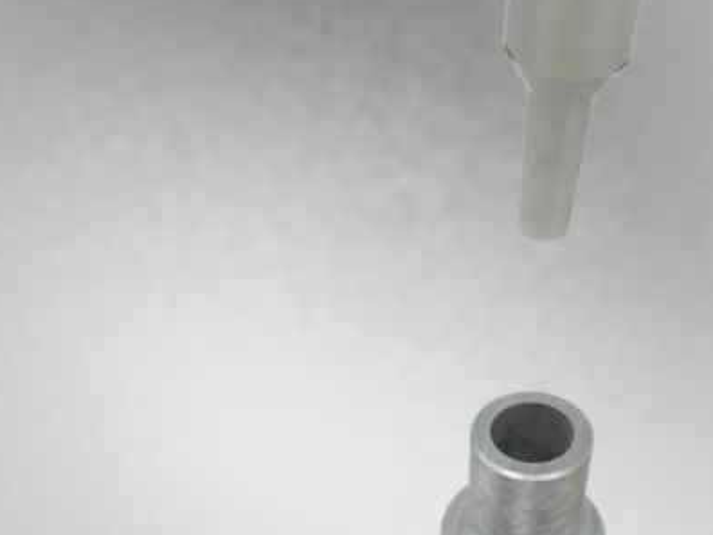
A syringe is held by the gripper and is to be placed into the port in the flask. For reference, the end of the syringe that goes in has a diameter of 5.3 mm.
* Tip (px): (542, 225)
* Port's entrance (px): (532, 432)
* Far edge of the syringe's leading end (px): (543, 210)
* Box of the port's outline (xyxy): [490, 402, 574, 463]
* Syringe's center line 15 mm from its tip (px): (567, 43)
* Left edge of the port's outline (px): (490, 428)
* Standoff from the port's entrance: 27 mm
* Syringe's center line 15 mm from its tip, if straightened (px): (558, 45)
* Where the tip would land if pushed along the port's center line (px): (522, 452)
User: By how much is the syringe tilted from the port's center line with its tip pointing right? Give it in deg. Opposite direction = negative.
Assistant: -3
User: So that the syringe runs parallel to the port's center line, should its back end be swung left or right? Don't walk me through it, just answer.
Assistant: Left
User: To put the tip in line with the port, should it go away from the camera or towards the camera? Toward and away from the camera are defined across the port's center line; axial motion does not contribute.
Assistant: Away
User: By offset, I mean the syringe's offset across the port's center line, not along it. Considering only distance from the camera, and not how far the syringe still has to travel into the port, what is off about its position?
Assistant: It is too close to the camera
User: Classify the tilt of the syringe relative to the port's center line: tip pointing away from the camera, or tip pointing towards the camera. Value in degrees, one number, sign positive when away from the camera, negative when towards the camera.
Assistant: -1
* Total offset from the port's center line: 3 mm
